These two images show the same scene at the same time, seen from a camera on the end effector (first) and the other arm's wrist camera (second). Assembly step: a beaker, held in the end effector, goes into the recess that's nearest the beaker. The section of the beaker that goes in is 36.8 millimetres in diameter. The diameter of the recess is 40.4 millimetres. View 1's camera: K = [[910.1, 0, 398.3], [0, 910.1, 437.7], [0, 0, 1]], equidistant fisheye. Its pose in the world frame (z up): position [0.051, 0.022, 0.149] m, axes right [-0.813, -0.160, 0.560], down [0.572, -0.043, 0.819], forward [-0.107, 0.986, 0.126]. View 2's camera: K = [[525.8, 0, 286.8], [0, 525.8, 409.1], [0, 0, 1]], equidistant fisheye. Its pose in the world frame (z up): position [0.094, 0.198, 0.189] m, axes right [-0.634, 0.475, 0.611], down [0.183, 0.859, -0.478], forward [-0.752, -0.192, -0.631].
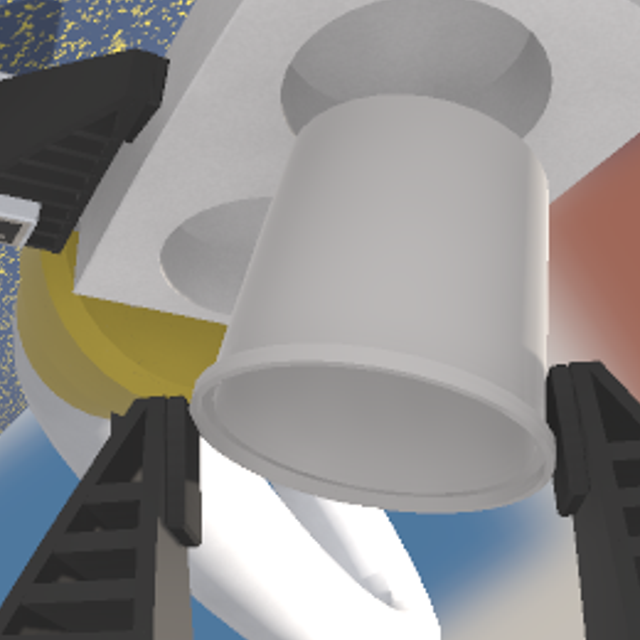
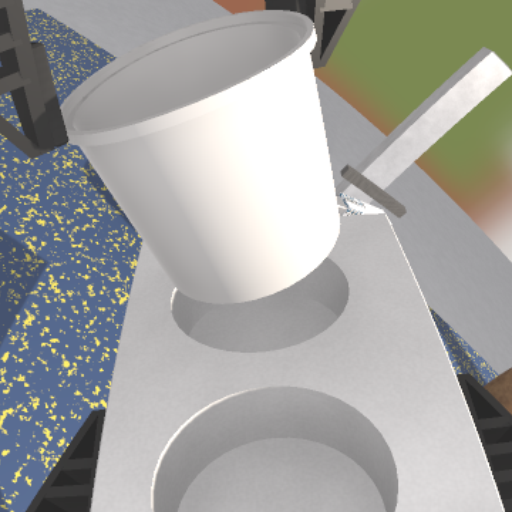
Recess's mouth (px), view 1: (417, 97)
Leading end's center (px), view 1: (416, 186)
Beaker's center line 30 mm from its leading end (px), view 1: (382, 375)
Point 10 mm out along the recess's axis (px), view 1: (424, 147)
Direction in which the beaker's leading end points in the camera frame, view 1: [0.15, -0.91, 0.38]
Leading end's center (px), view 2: (250, 236)
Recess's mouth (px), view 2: (259, 290)
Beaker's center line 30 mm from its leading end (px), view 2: (198, 110)
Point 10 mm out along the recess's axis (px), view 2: (254, 253)
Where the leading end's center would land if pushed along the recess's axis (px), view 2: (257, 296)
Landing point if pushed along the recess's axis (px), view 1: (406, 105)
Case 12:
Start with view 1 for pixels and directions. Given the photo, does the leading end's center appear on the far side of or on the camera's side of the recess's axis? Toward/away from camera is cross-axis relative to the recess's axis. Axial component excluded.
Far side
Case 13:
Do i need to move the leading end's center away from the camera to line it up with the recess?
No
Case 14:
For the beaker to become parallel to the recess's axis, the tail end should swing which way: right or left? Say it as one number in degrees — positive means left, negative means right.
-13
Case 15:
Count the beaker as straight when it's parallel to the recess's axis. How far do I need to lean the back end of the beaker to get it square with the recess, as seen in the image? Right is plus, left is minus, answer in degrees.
13°
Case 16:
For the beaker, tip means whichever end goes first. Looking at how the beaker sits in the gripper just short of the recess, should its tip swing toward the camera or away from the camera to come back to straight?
Its tip should swing 2° toward the camera.
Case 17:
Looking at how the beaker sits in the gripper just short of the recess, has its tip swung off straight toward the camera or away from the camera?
Its tip has swung 2° away from the camera.
